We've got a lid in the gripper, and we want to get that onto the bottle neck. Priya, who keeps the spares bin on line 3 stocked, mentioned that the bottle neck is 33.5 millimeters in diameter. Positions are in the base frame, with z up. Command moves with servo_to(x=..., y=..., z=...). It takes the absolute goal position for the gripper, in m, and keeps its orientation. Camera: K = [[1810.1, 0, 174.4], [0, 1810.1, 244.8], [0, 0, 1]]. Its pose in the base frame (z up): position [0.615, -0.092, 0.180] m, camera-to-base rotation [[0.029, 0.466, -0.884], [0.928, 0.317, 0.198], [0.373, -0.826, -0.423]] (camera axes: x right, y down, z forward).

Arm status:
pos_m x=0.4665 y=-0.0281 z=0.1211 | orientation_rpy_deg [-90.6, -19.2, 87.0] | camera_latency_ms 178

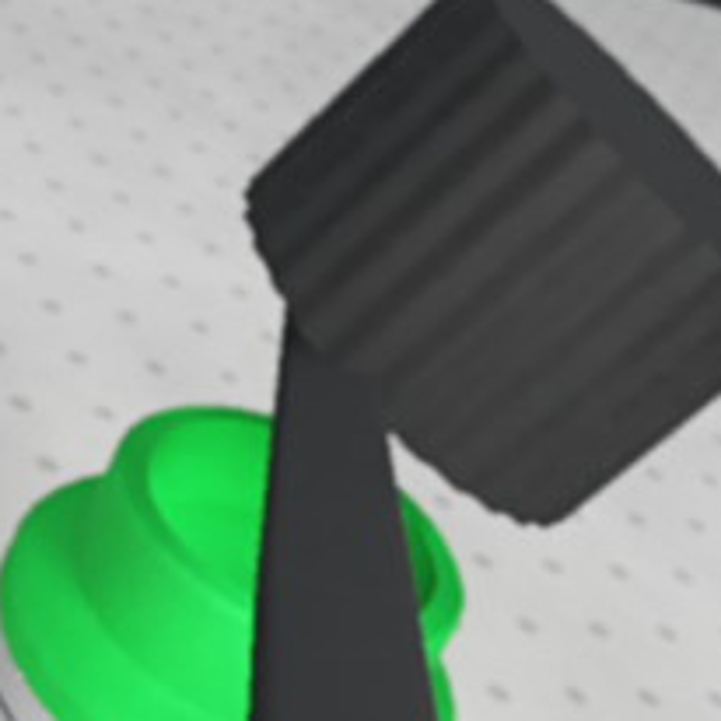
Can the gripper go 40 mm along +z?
servo_to(x=0.4665, y=-0.0281, z=0.1611)
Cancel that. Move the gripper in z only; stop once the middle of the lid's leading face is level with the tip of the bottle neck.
servo_to(x=0.4665, y=-0.0281, z=0.1044)
